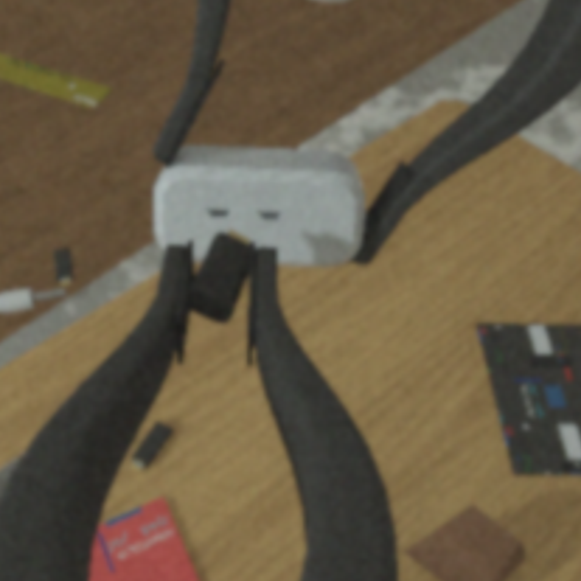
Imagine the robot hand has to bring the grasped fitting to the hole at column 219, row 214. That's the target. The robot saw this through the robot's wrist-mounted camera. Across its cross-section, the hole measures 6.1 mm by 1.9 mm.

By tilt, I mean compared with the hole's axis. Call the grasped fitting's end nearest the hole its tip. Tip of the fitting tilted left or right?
Right
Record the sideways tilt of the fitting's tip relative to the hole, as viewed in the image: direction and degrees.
Right, 8°
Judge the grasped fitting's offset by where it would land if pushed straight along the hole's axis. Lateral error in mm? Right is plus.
5.1 mm
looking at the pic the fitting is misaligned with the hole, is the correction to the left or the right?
to the left
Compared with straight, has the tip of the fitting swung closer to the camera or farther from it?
closer
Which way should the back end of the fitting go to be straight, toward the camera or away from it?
Toward the camera, by 11°.
